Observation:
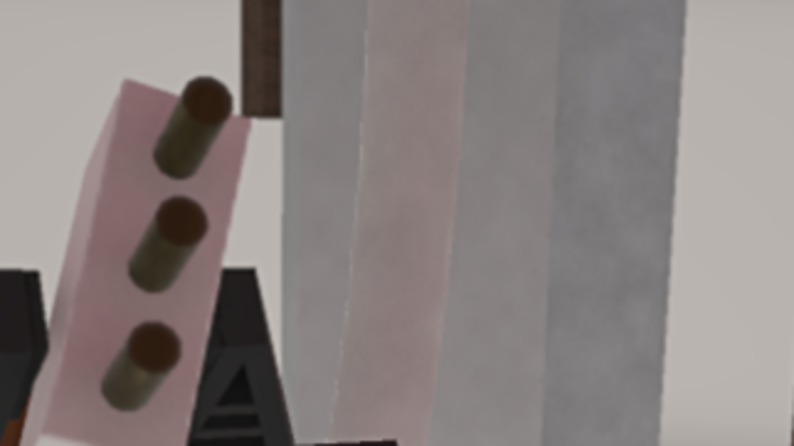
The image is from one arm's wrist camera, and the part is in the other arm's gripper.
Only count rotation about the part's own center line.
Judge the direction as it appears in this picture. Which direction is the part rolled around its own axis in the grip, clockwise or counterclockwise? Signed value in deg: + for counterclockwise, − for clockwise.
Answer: -18
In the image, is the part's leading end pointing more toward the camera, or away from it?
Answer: Toward
